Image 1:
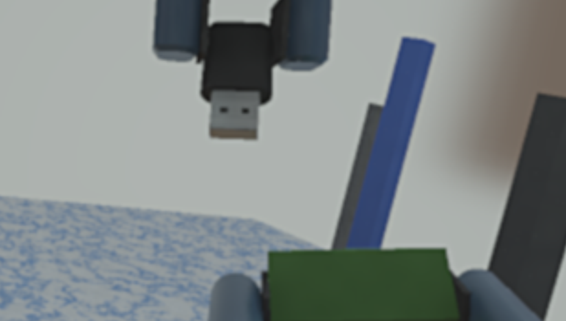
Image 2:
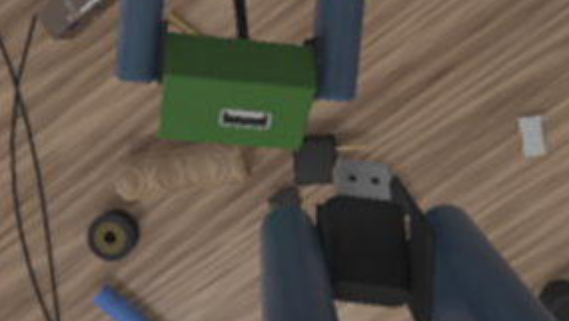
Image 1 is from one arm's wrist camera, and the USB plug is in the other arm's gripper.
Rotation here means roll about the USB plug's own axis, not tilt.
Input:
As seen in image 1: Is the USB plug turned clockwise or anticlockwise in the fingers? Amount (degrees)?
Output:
Anticlockwise, 8 degrees

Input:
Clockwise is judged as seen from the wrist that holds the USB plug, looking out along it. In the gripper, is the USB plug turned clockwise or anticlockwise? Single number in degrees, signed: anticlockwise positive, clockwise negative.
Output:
-8

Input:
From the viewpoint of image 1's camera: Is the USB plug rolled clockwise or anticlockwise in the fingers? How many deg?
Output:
Anticlockwise, 8 degrees
